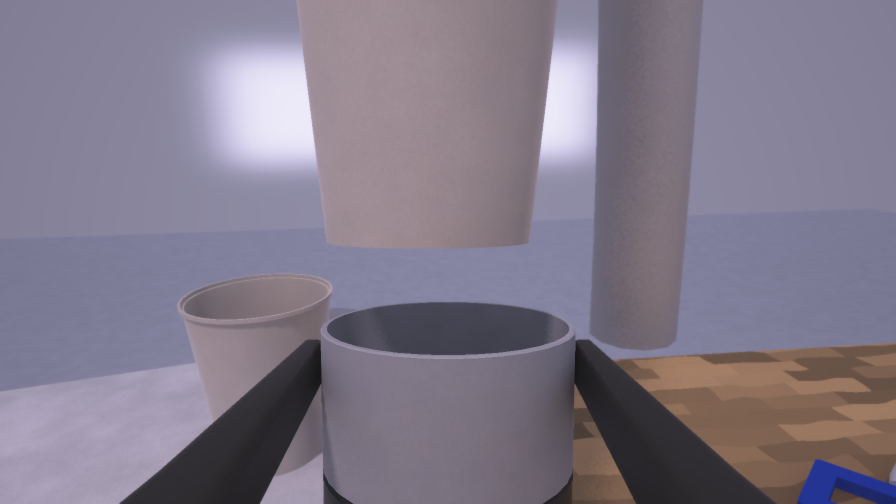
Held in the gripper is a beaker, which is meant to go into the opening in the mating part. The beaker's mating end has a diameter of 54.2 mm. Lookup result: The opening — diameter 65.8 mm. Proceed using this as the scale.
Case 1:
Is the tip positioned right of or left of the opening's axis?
left

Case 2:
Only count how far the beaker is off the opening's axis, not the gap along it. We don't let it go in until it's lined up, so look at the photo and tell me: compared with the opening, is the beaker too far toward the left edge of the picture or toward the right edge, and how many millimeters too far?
Toward the left edge, 5 mm

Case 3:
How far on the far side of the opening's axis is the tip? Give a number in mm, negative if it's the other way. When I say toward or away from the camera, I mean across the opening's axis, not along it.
-1

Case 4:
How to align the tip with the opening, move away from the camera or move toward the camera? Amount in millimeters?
away, 1 mm

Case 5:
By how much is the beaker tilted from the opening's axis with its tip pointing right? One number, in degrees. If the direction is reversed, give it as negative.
0

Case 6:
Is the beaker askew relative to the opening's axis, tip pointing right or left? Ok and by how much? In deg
0°
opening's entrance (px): (448, 322)
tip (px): (428, 241)
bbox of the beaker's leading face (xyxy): [327, 236, 529, 248]
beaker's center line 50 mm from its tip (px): (428, 52)
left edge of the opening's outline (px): (329, 323)
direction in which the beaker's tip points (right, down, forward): [0.00, 1.00, 0.08]
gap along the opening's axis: 23 mm
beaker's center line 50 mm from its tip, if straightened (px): (428, 52)
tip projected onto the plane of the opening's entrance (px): (429, 323)
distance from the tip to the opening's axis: 5 mm
